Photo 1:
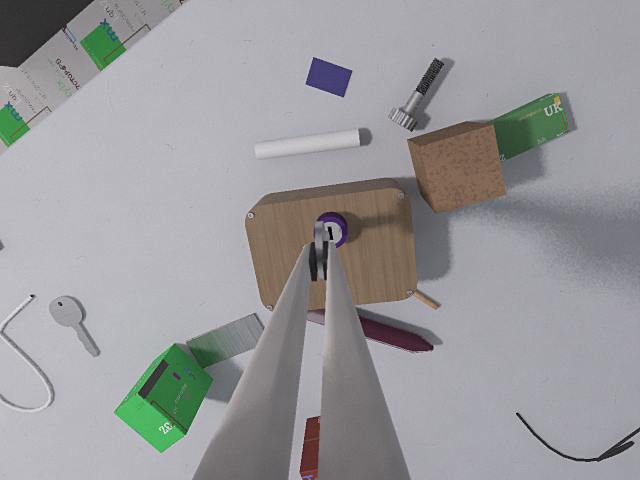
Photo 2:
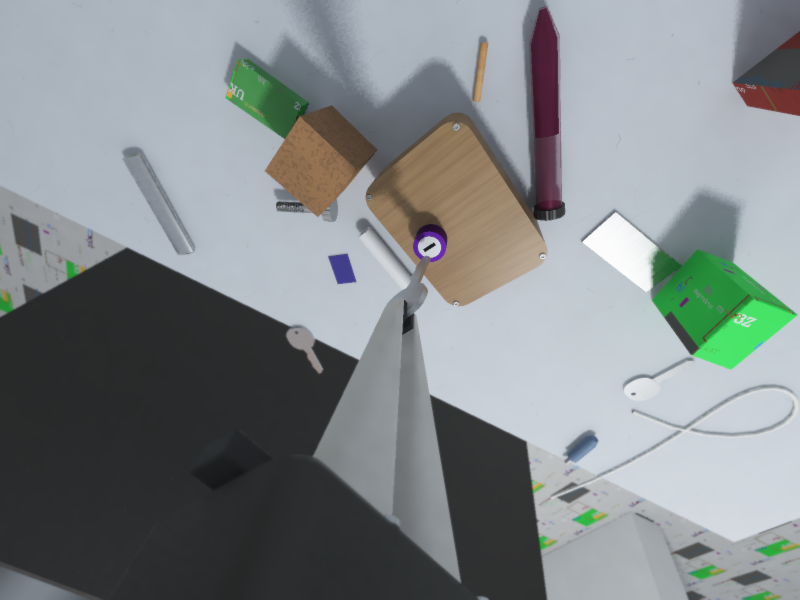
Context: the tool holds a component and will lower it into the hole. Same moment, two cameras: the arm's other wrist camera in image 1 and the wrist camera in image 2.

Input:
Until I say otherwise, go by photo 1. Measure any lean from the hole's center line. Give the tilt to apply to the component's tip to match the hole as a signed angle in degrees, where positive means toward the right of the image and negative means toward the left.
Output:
-2°
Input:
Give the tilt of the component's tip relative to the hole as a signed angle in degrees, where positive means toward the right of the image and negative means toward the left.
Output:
+2°
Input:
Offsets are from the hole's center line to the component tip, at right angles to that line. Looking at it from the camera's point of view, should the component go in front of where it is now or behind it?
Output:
behind
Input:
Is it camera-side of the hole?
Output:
Yes.
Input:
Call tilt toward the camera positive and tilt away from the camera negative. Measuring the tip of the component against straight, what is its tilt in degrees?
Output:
-8°
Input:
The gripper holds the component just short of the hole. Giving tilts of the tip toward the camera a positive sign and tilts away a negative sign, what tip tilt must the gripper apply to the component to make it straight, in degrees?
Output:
+8°
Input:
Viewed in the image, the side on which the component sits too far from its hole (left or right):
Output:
Left
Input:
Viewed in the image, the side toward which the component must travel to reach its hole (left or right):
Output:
Right
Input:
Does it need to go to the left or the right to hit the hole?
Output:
right
